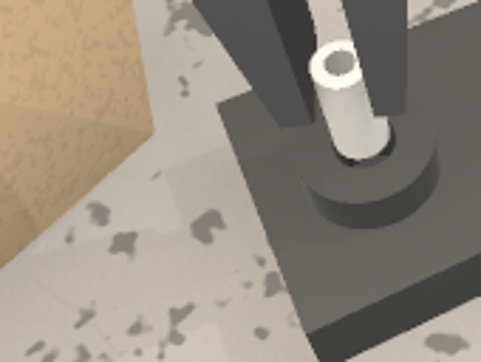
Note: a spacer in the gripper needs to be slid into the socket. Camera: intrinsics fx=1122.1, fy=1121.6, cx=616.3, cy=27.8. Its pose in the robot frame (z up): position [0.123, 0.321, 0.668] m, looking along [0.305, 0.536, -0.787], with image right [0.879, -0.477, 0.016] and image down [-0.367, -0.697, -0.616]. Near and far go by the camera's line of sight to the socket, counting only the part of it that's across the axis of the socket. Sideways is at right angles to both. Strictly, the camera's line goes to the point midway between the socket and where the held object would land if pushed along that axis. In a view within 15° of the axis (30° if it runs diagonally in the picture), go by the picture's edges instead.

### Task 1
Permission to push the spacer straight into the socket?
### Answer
Yes. It's lined up and straight, so slide it straight in.

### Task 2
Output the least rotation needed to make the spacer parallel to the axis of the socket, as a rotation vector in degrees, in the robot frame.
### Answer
[0, 0, 0]

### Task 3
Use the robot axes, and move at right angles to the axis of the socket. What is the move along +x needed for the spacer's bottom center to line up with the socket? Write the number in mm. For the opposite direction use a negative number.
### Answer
0.2

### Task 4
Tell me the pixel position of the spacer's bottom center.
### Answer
(361, 135)

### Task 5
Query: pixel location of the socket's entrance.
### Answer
(364, 141)

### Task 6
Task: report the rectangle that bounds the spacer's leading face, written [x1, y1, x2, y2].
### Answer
[333, 112, 389, 159]

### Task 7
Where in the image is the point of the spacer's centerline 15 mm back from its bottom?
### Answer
(344, 79)

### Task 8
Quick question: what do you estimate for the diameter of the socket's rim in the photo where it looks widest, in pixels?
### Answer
65 px

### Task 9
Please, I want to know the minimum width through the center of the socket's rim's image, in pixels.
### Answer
52 px

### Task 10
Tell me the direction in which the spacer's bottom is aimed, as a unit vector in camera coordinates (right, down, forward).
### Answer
[-0.02, 0.62, 0.79]

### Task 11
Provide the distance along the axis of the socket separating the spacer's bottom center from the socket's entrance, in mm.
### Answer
1.7 mm

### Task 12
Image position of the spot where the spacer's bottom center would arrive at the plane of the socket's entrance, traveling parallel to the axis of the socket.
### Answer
(363, 141)
